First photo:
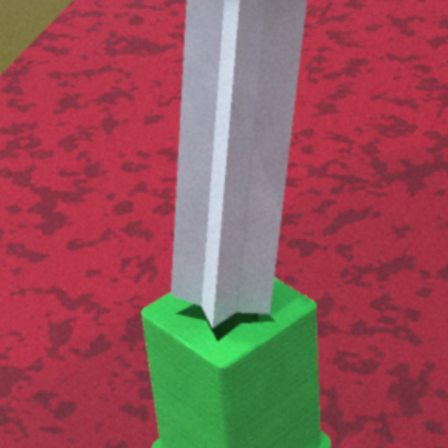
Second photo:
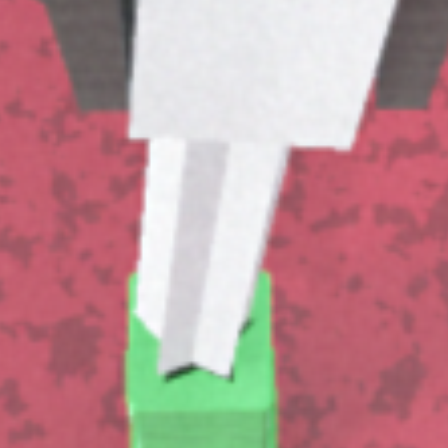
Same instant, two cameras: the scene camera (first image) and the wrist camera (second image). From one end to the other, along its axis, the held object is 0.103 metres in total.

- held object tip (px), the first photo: [223, 294]
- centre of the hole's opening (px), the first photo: [228, 307]
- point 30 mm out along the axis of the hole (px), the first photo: [216, 175]
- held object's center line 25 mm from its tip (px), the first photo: [232, 186]
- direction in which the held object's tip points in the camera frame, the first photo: [-0.07, 0.79, 0.61]
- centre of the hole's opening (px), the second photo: [199, 337]
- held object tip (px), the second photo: [192, 332]
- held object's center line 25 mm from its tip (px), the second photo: [205, 255]
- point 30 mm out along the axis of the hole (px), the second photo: [194, 261]
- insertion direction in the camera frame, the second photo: [0.02, 0.39, 0.92]
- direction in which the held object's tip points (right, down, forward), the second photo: [-0.08, 0.47, 0.88]
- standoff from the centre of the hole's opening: 0.002 m
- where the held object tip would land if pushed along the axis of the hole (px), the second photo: [192, 337]
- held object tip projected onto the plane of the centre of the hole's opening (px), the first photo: [224, 304]
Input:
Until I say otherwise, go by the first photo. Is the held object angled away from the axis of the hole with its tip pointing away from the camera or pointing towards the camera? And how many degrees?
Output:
1.4° away
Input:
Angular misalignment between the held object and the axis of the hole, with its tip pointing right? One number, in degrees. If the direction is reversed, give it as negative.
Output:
-7.8
